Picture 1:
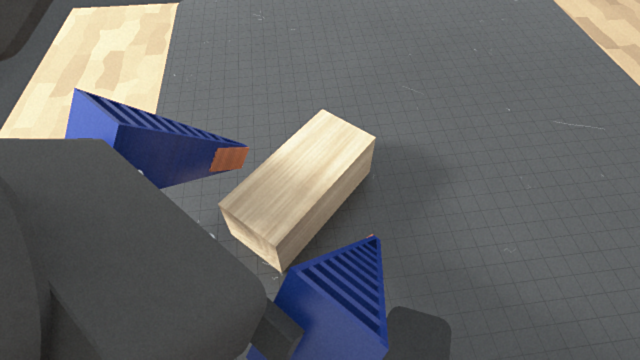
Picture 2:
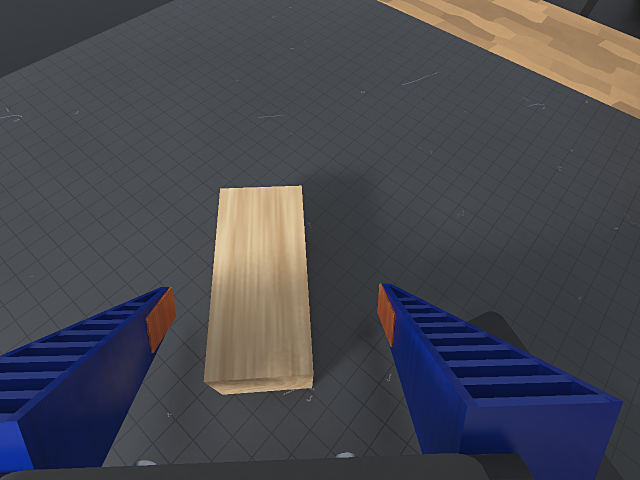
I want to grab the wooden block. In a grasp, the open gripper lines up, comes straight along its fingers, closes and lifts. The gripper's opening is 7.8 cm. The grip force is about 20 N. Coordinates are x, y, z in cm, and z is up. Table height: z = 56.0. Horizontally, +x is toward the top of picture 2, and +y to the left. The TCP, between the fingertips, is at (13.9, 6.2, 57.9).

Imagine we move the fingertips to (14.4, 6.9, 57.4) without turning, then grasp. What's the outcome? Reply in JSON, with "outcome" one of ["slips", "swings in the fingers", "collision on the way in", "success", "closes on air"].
{"outcome": "success"}

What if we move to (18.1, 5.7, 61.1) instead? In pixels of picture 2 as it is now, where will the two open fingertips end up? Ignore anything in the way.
(184, 160) and (397, 160)

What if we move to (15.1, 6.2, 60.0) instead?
(162, 245) and (386, 243)

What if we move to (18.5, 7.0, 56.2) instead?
(188, 223) and (349, 222)

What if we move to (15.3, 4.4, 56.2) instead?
(234, 285) and (409, 282)

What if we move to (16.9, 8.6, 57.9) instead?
(132, 232) and (317, 230)
